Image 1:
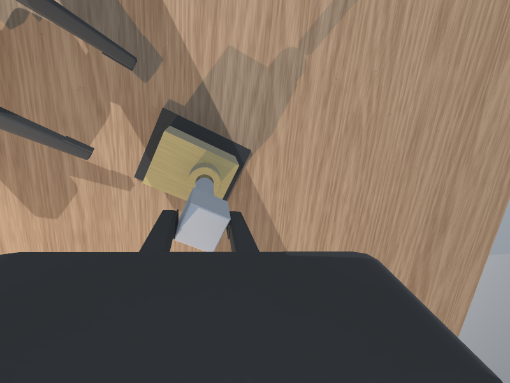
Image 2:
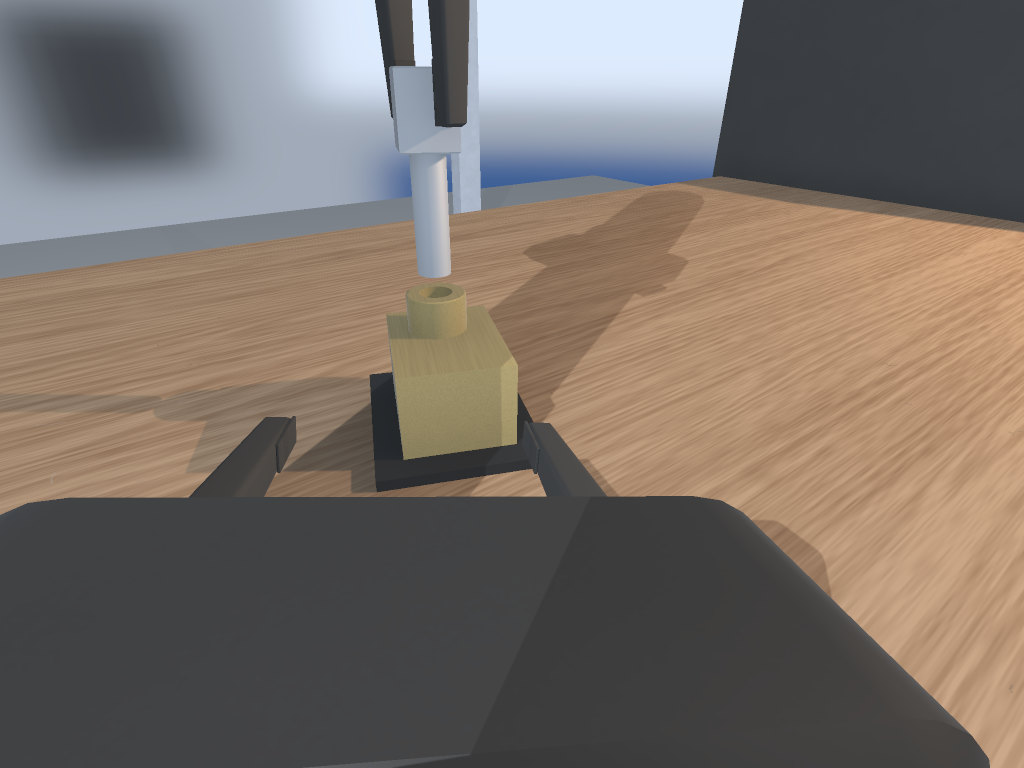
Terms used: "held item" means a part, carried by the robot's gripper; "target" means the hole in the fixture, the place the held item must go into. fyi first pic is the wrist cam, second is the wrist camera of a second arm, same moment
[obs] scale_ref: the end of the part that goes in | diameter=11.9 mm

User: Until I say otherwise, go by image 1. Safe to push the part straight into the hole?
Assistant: Yes. It's lined up and straight, so slide it straight in.
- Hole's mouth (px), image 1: x=204, y=183
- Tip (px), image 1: x=204, y=186
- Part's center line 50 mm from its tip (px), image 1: x=202, y=217
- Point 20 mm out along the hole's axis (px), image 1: x=204, y=192
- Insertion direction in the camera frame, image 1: [-0.15, -0.32, 0.94]
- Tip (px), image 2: x=434, y=272
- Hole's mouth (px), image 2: x=435, y=292
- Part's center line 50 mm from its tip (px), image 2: x=425, y=118
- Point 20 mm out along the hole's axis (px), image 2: x=432, y=237
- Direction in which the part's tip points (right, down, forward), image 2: [-0.01, 0.87, 0.49]
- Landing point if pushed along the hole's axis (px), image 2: x=435, y=292
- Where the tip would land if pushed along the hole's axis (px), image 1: x=204, y=183
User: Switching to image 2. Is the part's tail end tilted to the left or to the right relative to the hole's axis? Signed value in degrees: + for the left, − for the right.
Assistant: 0
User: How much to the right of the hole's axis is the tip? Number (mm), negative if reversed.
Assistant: 0.0
